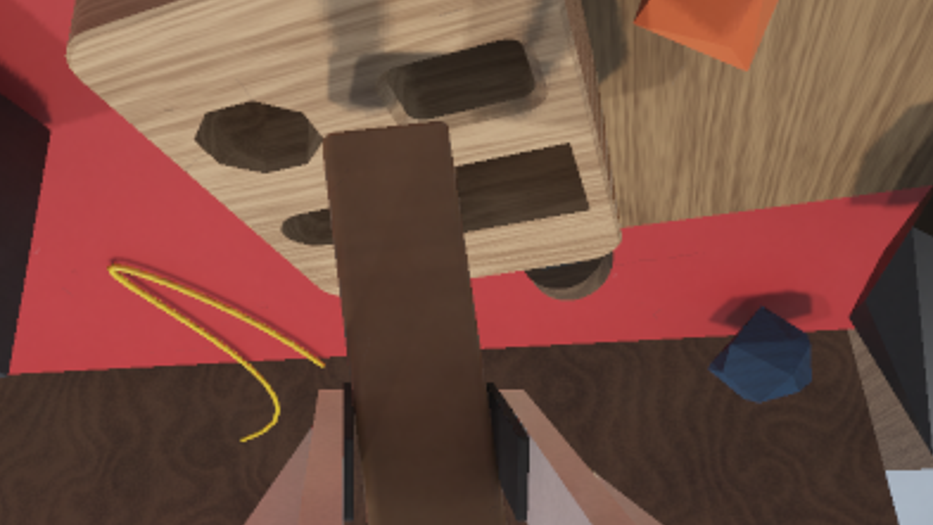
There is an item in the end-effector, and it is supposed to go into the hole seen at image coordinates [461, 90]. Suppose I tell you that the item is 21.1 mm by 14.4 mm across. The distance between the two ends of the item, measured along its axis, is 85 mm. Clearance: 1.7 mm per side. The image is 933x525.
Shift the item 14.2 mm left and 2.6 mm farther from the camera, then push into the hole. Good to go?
Not yet. That move goes the wrong way. Swing the item's rear end 5° left and 16° closer to the camera, pivoting on its leading end. Turn it 23° counterclockwise, as seen from its rear end. Move the item 14.2 mm right and 2.6 mm farther from the camera. Then guide it straight in.

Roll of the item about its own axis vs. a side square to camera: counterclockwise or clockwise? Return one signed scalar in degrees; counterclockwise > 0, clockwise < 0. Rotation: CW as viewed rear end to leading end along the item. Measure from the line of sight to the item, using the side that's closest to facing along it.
-6

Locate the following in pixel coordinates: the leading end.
(383, 138)

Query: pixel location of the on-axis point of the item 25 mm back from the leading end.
(402, 281)

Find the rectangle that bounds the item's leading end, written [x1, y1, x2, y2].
[326, 120, 444, 156]

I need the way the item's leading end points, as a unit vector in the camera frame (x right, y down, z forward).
[-0.12, -0.98, 0.15]

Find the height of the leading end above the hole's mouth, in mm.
10.8

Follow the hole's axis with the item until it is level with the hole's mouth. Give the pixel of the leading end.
(381, 87)

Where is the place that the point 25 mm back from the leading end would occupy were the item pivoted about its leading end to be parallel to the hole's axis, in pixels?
(385, 271)
